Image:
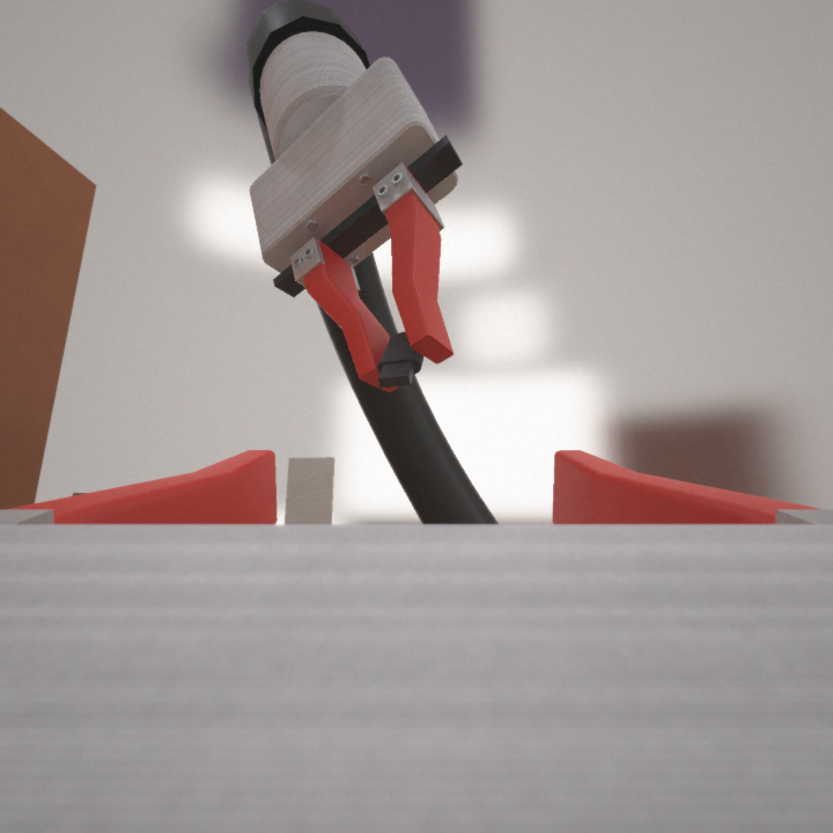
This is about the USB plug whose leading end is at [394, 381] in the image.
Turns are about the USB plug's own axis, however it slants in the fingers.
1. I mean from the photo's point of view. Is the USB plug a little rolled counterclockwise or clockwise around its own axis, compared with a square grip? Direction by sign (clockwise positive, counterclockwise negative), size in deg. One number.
+25.5
